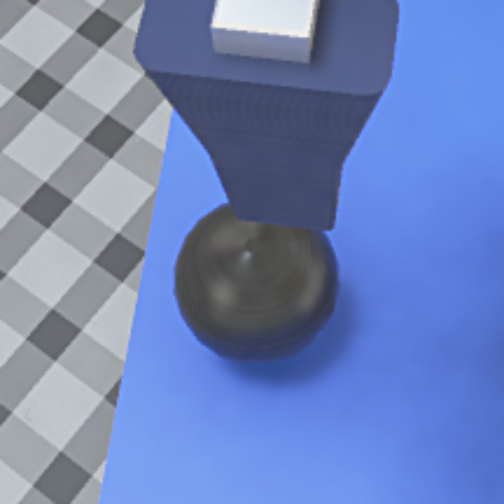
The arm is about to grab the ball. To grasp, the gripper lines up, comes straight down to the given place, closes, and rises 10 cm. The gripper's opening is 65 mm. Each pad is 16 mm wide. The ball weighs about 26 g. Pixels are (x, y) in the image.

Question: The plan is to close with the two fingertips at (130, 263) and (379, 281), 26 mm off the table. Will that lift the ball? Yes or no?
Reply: Yes
